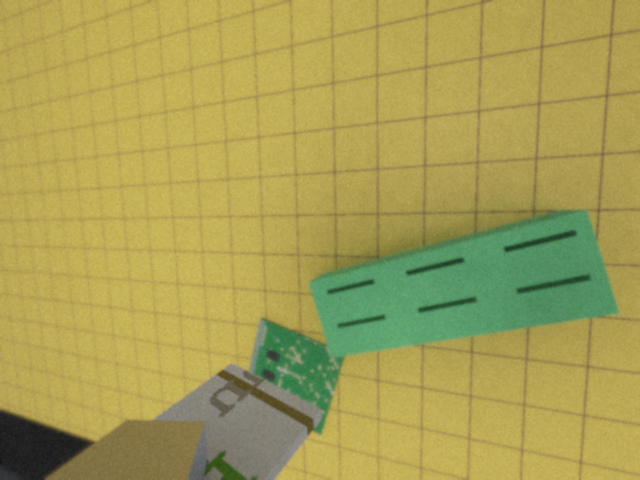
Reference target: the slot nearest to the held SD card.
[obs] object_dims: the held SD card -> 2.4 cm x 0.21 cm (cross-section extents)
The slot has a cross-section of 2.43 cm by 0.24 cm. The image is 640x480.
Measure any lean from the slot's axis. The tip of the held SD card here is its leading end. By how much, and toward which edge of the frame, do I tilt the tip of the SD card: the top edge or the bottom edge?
10° toward the bottom edge
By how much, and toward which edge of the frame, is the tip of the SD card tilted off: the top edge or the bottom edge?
10° toward the top edge
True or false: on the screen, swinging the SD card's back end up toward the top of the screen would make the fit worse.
False
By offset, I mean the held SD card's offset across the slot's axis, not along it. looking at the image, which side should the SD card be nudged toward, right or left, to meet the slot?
left
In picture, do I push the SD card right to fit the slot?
No
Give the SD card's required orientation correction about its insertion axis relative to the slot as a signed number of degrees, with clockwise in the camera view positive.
-19°
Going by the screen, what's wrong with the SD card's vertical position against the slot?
It's high
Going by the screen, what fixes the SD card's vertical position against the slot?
Bring it lower
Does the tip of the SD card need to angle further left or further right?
Further left
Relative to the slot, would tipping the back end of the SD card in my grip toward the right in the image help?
Yes
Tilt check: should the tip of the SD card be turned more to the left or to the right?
left
